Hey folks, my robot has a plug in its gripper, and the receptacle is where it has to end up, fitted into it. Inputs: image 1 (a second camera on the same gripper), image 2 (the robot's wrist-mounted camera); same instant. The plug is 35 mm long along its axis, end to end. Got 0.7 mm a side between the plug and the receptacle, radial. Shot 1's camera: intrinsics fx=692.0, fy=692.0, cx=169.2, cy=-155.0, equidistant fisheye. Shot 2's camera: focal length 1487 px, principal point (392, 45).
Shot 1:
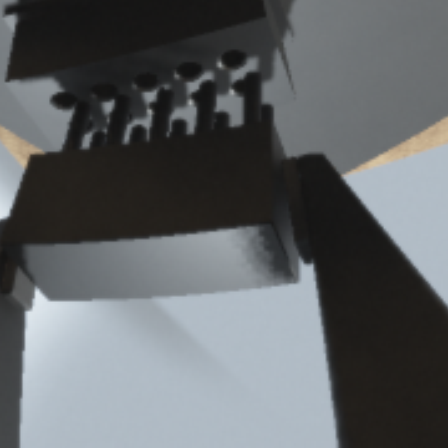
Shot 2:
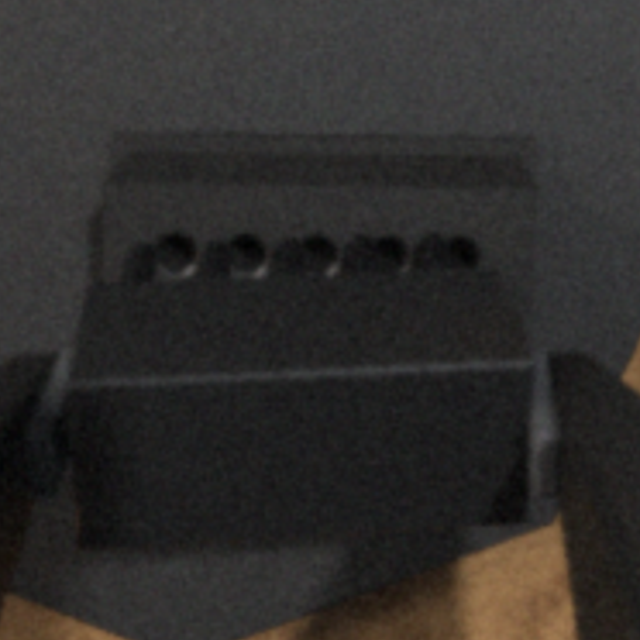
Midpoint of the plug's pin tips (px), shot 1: (172, 109)
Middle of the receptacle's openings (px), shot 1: (153, 95)
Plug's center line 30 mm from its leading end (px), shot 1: (150, 245)
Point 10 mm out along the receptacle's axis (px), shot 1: (155, 139)
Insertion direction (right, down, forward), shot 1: [-0.04, -0.49, 0.87]
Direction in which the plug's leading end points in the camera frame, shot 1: [0.11, -0.39, 0.91]
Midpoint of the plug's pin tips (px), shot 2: (289, 282)
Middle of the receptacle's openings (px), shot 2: (317, 290)
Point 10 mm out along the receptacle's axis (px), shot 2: (312, 320)
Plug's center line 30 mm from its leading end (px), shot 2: (303, 429)
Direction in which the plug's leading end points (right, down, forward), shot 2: [-0.11, -0.30, 0.95]
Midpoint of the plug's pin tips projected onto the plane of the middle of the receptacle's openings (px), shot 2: (291, 275)
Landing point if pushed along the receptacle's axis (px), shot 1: (172, 97)
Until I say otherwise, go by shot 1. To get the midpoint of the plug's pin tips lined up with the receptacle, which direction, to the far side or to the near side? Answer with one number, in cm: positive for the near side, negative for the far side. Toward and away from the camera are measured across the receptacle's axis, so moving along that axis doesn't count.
0.08
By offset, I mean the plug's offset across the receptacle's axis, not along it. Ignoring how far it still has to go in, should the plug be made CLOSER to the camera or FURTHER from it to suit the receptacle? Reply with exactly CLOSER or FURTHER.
CLOSER
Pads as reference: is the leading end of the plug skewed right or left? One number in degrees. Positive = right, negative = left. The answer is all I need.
6.2
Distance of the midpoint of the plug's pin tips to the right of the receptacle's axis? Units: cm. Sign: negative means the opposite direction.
0.34
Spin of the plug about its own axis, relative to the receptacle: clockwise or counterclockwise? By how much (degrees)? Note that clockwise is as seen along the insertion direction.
Counterclockwise, 0.7°
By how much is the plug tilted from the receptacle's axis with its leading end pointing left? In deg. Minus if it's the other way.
-8.5
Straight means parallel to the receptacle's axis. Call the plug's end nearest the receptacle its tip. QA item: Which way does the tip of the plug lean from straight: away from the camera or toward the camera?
The tip leans 6.4° away from the camera.
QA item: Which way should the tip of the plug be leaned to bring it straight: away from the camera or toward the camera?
The tip should be leaned 6.4° toward the camera.
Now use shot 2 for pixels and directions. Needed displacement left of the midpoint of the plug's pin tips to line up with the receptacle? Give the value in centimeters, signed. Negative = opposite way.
-0.32
